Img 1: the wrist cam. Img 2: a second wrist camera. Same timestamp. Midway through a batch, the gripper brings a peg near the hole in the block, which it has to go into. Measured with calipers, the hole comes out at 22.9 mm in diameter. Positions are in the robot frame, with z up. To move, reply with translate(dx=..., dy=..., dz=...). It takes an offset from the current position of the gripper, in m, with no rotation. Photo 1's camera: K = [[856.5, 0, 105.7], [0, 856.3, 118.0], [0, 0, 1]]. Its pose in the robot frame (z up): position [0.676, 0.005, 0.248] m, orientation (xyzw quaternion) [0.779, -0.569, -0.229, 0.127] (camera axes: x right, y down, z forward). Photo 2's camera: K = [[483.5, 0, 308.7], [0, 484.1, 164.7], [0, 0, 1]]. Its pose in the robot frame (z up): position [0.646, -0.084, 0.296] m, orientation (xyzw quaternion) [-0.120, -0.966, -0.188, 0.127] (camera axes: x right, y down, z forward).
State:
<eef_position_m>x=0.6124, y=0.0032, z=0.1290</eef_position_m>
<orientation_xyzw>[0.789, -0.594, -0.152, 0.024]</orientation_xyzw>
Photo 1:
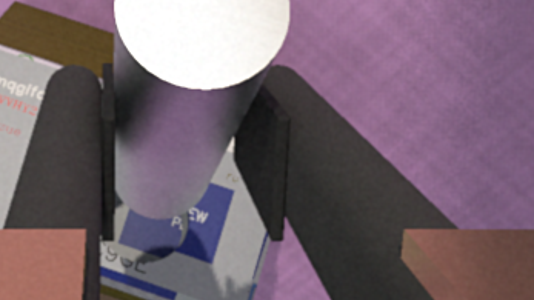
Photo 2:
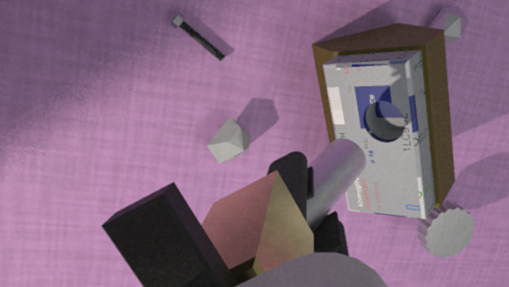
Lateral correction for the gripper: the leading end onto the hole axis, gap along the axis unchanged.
translate(dx=-0.0006, dy=-0.0003, dz=0.0006)
